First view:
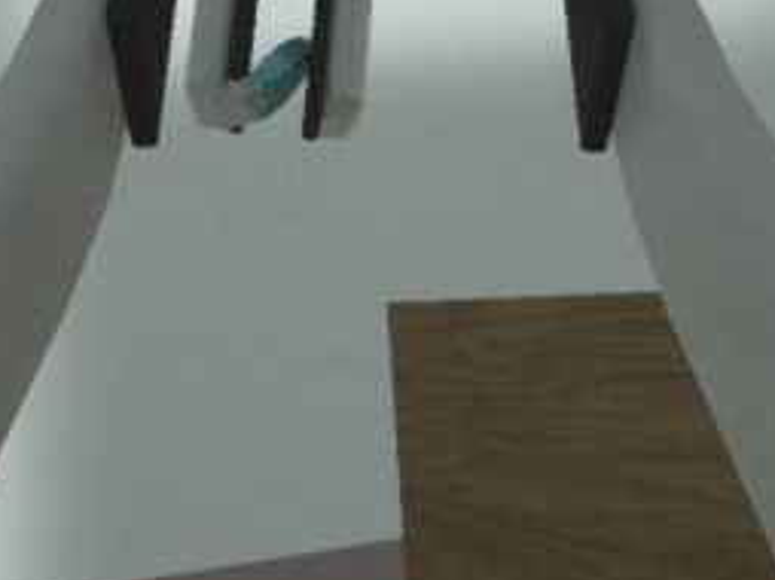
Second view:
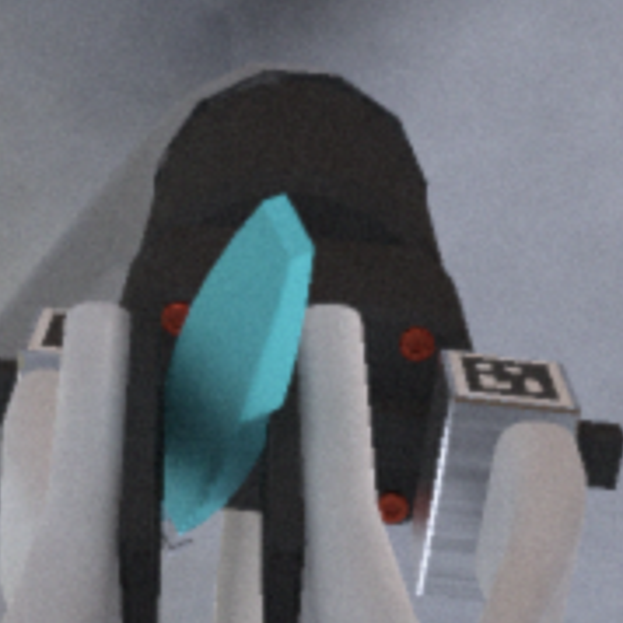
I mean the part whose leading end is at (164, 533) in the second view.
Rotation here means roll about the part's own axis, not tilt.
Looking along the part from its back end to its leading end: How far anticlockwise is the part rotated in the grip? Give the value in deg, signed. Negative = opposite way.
25.8
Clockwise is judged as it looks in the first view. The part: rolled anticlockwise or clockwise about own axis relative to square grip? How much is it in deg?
clockwise, 25.8 degrees
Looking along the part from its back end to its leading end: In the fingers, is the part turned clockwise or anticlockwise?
anticlockwise
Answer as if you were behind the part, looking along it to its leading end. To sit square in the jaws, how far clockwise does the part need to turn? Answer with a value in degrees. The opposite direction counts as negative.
25.8
